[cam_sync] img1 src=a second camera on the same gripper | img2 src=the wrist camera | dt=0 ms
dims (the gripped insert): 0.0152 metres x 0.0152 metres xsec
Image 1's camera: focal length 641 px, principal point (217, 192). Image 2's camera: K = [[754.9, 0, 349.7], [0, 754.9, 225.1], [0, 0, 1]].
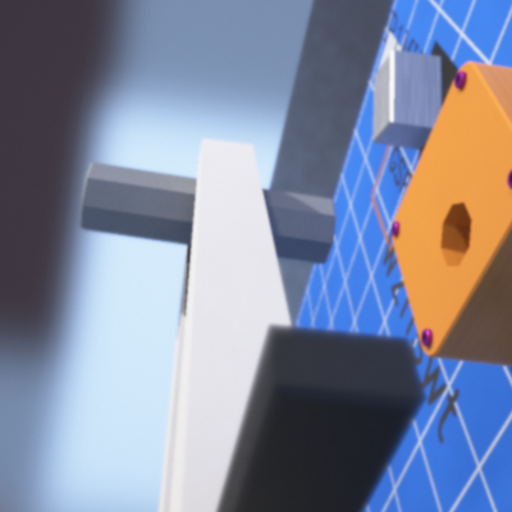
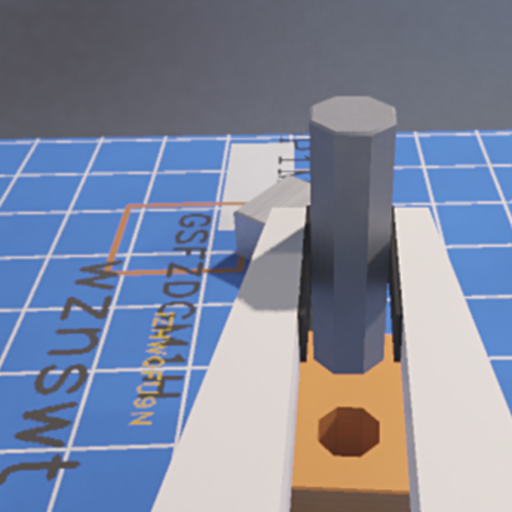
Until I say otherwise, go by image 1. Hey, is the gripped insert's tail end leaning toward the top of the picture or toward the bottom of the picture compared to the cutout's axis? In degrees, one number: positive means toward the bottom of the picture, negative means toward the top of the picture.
-1
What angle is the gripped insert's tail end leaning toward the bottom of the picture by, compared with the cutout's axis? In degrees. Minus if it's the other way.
-1
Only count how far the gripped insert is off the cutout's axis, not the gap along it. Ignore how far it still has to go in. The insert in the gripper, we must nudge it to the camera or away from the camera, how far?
Away from the camera, 4.4 mm.
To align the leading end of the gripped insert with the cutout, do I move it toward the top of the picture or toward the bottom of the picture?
up
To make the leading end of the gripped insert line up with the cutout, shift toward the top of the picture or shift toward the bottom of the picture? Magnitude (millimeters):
3.6 mm up
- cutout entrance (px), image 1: (455, 234)
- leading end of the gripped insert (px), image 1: (326, 232)
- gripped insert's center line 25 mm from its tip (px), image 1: (222, 216)
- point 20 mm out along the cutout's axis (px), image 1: (376, 224)
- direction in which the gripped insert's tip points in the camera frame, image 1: [0.99, 0.15, 0.06]
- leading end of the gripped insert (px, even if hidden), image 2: (348, 351)
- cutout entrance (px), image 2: (348, 431)
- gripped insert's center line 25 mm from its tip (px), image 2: (350, 258)
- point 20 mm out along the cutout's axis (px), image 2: (349, 374)
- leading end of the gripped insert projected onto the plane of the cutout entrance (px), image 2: (347, 449)
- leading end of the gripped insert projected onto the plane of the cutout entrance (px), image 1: (461, 250)
